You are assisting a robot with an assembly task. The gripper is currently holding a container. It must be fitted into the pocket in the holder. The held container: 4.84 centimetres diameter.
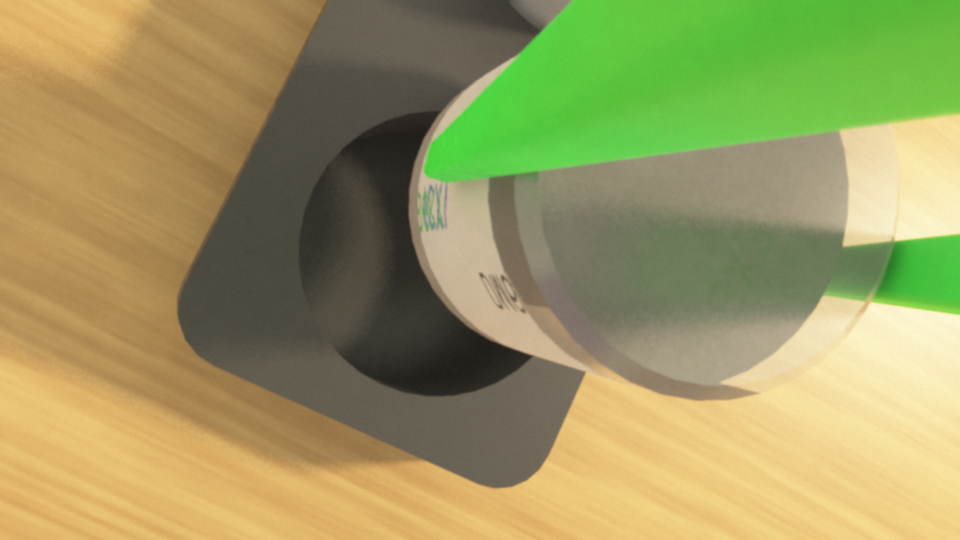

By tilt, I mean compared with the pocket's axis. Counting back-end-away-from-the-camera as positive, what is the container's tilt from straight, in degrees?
-2 degrees
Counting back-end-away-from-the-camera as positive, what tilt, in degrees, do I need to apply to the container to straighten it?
2 degrees
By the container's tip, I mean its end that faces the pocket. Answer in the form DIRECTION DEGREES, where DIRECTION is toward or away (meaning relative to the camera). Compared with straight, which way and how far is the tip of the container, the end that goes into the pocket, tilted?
away 2
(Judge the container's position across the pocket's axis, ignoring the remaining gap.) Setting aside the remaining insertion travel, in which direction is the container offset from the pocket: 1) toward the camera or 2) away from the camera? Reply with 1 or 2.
2
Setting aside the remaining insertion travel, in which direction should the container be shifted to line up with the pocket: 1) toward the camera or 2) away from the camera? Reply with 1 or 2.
1
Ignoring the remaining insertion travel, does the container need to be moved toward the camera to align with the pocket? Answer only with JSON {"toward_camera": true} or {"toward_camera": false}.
{"toward_camera": true}
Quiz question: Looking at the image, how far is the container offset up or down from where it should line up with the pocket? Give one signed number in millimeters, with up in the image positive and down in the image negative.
+5.7 mm
